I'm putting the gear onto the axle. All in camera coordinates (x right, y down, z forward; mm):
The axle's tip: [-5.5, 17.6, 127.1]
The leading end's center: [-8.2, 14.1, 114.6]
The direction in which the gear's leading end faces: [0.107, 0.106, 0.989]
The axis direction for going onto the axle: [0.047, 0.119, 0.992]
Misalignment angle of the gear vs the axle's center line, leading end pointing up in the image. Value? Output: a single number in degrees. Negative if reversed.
0.7
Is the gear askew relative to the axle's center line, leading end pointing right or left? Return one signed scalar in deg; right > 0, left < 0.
3.5
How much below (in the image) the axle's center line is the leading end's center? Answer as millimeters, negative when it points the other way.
-2
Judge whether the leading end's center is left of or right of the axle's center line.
Left
